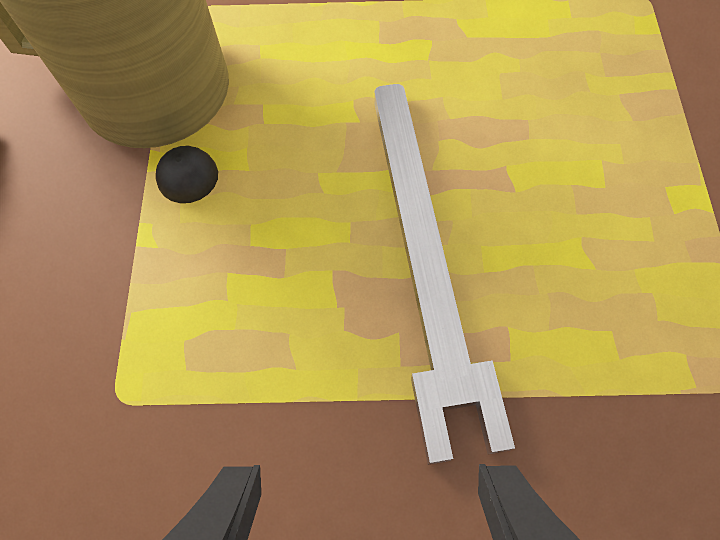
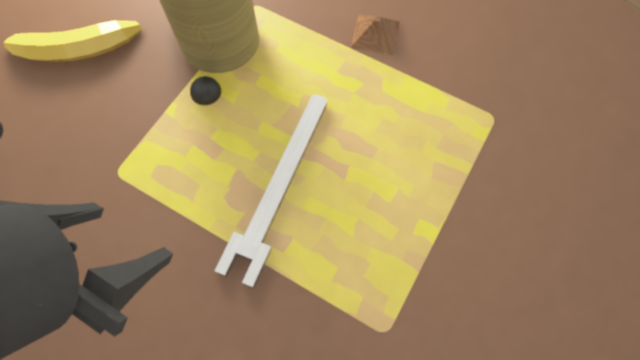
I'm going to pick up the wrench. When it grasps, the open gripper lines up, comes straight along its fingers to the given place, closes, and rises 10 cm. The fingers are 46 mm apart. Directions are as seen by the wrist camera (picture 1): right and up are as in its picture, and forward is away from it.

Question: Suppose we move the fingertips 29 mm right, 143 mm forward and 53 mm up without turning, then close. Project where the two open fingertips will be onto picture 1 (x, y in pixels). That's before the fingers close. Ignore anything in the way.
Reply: [376, 250] and [476, 250]

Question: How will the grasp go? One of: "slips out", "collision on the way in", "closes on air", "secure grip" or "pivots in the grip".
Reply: secure grip

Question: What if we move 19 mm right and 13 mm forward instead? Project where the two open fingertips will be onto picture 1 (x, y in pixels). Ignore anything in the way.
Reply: [352, 459] and [549, 458]

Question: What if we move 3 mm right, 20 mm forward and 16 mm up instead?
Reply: [287, 385] and [473, 384]

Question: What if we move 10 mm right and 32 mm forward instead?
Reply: [320, 435] and [492, 434]
